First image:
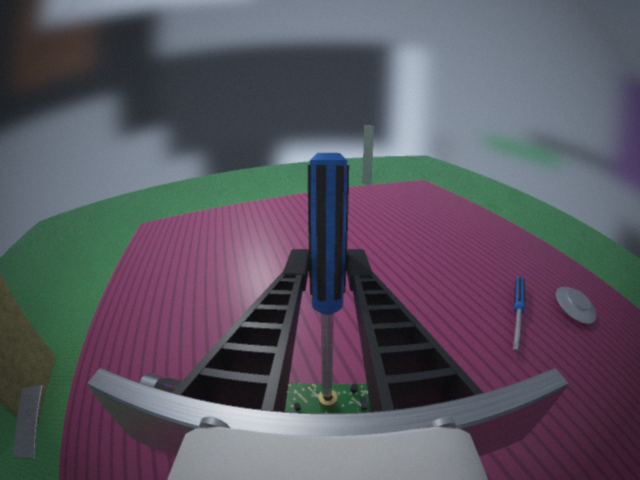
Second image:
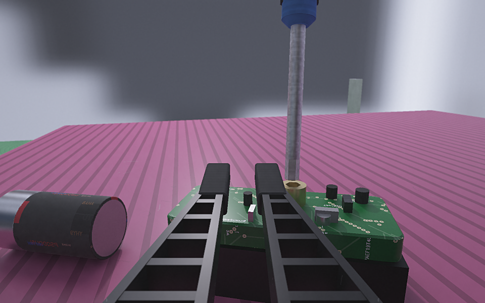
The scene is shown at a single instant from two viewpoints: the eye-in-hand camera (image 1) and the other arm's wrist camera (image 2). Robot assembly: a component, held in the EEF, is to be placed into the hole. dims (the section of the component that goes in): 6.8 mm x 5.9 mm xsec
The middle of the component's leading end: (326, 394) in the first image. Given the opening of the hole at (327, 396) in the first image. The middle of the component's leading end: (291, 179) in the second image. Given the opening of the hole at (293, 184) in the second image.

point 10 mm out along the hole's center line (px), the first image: (327, 390)
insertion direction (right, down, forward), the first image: [0.00, 0.87, 0.49]
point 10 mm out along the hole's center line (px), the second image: (293, 164)
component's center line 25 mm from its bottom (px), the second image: (293, 126)
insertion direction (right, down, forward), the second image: [0.01, 0.97, 0.25]
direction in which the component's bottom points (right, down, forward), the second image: [-0.03, 1.00, 0.07]
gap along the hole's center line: 1.8 mm
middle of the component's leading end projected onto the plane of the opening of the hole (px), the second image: (291, 183)
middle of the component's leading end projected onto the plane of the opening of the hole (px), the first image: (326, 395)
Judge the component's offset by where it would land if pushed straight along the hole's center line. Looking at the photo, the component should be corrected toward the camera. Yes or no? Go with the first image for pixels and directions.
Yes
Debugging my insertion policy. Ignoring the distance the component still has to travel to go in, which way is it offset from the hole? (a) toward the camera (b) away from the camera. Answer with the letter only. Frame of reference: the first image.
b
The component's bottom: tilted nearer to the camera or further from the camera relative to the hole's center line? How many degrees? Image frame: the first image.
11° nearer
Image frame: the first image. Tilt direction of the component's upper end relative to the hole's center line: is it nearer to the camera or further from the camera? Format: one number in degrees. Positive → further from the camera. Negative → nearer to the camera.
11
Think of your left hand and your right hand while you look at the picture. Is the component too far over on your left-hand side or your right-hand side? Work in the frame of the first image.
It's too far over on the left-hand side.
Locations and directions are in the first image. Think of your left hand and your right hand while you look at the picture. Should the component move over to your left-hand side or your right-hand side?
It should move over to the right-hand side.
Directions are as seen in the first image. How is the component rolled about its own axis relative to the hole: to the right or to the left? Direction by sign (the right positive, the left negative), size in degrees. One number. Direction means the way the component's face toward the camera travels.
1
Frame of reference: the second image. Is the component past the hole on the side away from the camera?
Yes
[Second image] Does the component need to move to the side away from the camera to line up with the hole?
No
